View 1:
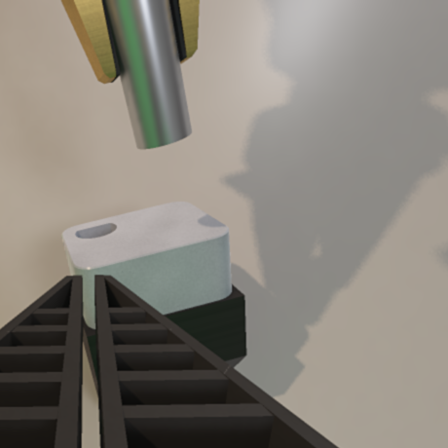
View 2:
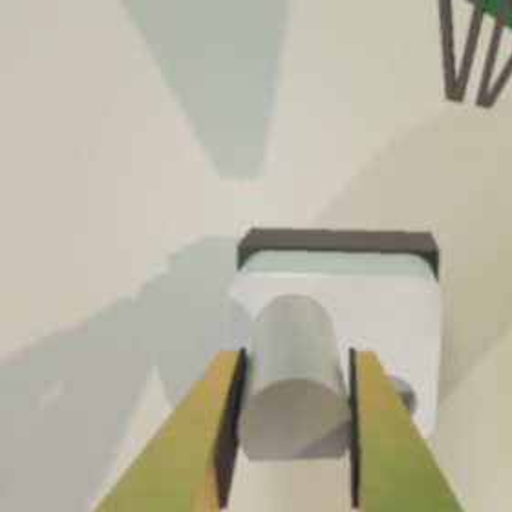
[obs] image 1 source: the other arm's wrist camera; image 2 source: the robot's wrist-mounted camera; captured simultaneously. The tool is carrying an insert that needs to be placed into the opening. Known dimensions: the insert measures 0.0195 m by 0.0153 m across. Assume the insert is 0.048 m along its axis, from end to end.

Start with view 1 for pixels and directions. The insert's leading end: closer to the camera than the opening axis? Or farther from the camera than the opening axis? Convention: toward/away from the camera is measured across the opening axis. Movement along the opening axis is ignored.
Closer
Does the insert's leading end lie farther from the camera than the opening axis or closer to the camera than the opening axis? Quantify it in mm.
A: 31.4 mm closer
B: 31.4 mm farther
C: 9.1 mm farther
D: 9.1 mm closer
A
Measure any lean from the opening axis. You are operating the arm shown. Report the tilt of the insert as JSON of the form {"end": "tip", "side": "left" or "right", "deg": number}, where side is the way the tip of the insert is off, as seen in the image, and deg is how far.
{"end": "tip", "side": "right", "deg": 6}
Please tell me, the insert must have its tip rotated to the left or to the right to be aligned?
To the left.
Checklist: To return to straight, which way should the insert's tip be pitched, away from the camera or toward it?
The tip should be pitched 2° toward the camera.
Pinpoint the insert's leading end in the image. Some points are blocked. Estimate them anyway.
(163, 139)
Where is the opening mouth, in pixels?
(95, 230)
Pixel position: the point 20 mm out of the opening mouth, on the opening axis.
(87, 188)
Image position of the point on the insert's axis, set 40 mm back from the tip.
(136, 8)
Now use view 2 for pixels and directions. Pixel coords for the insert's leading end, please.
(293, 332)
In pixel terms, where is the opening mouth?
(385, 403)
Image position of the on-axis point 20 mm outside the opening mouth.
(388, 435)
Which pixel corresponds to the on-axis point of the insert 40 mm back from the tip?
(295, 408)
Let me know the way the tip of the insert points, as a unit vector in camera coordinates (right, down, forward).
[-0.07, -0.29, 0.96]
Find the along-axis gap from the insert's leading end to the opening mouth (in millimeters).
39.5 mm
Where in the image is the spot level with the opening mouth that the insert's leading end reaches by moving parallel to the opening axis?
(306, 285)
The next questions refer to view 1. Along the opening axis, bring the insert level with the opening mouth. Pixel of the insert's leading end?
(175, 243)
